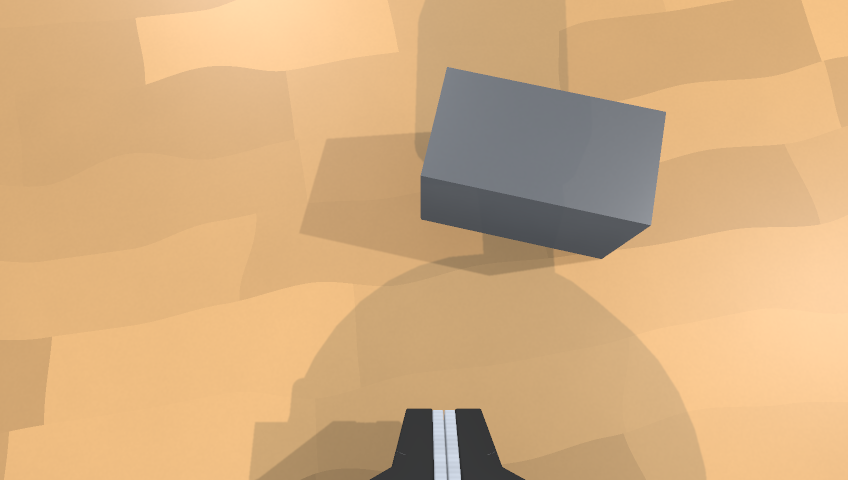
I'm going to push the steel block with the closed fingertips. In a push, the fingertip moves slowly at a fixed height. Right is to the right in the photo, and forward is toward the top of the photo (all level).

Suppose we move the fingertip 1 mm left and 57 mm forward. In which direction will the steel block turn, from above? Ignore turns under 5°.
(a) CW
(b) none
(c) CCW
a
